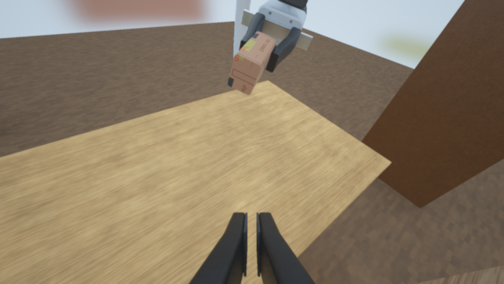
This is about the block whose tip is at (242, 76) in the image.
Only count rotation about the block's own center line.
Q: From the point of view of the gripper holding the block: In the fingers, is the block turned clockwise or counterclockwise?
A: counterclockwise
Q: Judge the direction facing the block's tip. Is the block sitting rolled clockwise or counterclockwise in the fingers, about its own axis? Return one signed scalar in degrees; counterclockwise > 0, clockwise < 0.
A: -4.1
